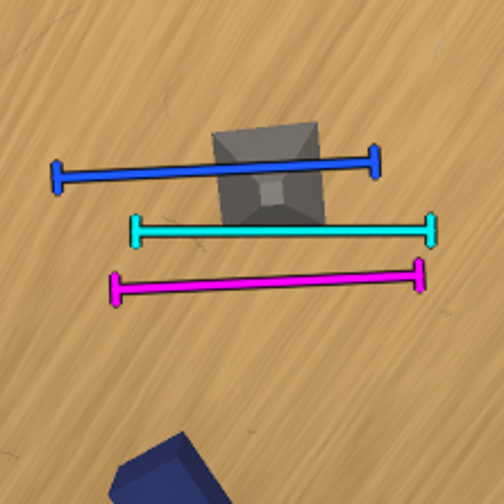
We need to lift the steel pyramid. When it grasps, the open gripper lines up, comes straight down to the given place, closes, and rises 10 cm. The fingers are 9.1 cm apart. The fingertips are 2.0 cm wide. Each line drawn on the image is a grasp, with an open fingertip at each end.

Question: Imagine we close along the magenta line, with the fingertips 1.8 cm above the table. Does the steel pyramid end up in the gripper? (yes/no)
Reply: no
